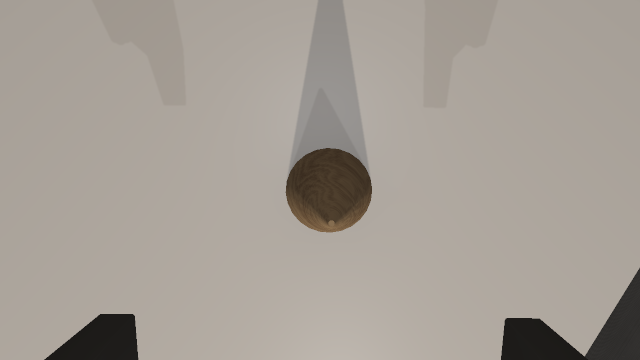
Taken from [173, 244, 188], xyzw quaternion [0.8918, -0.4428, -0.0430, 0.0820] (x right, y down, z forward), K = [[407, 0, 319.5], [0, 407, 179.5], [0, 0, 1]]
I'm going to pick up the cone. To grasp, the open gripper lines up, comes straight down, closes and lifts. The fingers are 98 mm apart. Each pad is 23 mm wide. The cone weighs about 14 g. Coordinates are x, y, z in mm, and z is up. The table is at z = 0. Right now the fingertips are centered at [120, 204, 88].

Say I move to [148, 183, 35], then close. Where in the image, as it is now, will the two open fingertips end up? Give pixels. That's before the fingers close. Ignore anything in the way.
[282, 249] and [531, 252]

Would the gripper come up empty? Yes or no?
Yes
